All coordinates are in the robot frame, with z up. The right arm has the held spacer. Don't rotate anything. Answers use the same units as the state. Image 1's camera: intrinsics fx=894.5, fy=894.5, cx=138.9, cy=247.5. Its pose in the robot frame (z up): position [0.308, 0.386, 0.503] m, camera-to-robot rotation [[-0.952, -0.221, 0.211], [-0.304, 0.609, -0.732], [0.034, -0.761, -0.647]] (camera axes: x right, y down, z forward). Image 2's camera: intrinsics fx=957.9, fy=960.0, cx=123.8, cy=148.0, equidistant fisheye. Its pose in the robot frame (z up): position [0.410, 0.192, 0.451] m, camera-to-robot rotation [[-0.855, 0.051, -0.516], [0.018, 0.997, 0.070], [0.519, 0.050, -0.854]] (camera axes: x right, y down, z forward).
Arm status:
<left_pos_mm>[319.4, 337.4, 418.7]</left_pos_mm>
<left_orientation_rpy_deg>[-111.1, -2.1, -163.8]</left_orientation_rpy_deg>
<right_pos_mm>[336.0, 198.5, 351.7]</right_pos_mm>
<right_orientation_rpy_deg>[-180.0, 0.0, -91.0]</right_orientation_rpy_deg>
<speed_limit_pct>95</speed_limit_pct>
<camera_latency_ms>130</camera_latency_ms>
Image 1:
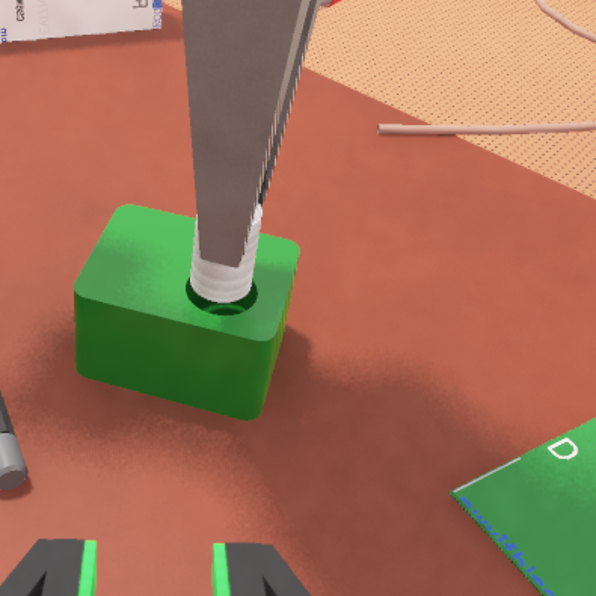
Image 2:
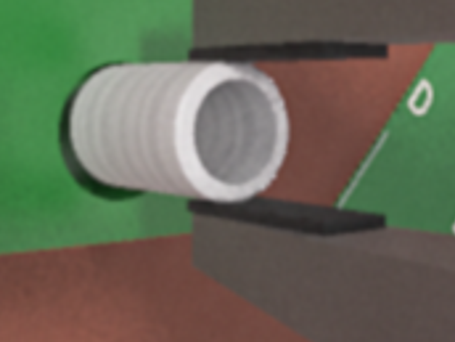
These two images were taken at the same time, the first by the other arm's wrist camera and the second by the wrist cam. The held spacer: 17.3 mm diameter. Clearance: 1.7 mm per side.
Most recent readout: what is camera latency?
130 ms
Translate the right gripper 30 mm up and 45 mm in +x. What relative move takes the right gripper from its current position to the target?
[45.0, 0.0, 30.0]
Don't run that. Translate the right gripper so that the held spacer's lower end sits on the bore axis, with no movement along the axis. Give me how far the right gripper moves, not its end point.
[-0.7, 1.0, 0.0]
